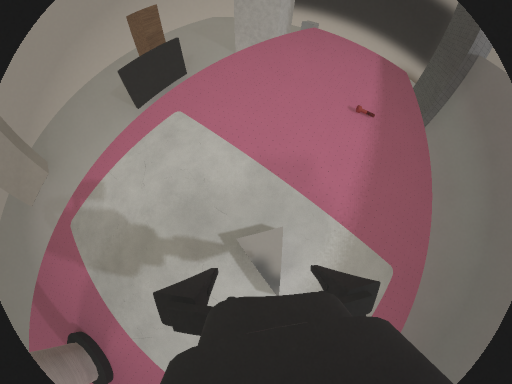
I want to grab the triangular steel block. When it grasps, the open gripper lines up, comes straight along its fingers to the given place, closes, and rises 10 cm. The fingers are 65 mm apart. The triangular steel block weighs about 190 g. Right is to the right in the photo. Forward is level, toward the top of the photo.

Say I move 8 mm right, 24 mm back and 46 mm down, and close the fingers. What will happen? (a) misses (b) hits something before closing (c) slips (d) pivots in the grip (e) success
e
